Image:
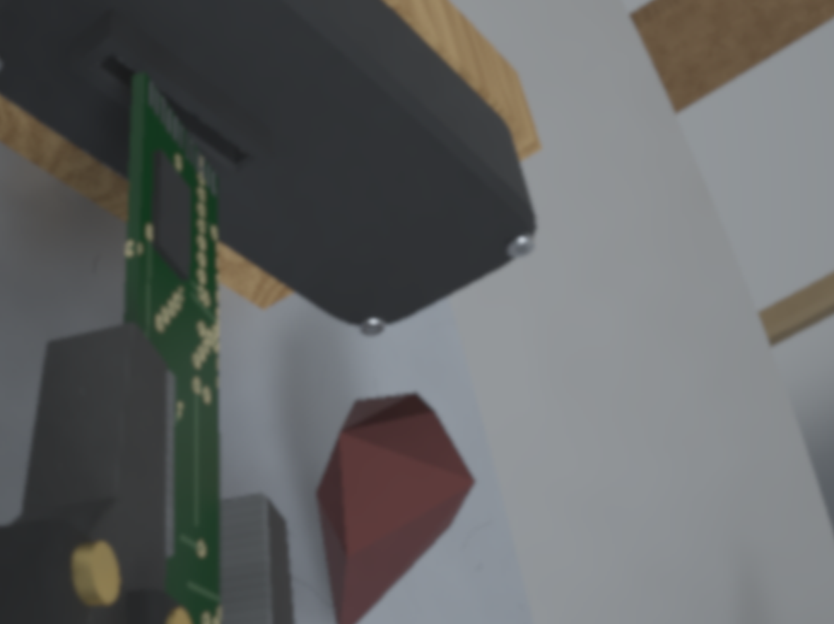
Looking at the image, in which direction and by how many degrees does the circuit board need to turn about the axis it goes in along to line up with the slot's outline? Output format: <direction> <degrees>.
counterclockwise 23
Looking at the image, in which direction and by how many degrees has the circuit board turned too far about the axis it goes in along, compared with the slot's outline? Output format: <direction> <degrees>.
clockwise 23
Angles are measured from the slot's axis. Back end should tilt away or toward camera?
toward
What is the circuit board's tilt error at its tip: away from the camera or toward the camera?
The tip is off by 11° toward the camera.
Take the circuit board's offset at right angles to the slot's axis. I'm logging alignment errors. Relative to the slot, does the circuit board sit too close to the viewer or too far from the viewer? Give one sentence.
It sits too close to the viewer.
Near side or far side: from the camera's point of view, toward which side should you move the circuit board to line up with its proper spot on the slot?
Far side
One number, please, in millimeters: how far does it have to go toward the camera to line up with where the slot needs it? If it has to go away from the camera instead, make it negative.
-1.6 mm
